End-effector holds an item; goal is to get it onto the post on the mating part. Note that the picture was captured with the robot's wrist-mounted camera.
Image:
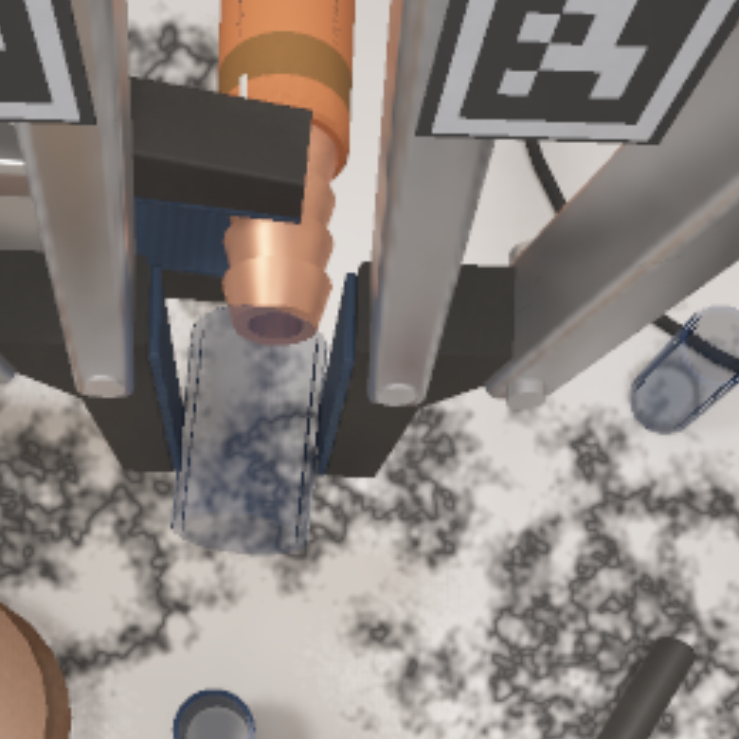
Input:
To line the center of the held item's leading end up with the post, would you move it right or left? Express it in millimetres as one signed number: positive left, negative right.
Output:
-2

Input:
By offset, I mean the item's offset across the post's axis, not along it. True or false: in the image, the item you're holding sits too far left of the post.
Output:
True

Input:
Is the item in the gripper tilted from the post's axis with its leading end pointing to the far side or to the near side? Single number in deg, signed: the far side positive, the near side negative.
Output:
4

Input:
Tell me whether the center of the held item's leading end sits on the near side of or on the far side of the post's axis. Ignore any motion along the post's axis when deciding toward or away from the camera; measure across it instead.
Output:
near side

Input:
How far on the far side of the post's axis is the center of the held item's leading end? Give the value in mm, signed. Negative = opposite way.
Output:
-6

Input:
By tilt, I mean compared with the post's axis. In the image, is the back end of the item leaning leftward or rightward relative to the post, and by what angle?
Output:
Leftward, 4°

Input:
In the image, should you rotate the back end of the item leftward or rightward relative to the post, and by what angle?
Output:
Rightward, 4°

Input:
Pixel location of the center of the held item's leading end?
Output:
[259, 342]

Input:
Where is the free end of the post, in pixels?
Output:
[275, 326]

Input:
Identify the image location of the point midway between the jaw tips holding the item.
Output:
[250, 441]

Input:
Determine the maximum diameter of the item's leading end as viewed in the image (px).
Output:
137 px

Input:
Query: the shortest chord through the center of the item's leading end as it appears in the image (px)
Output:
71 px

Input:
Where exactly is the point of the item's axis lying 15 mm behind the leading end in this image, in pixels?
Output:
[249, 442]

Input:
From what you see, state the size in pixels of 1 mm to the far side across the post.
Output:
3.0

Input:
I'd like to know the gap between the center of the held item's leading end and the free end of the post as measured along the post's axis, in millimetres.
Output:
5 mm

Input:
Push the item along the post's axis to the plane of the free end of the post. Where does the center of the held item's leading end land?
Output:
[261, 305]
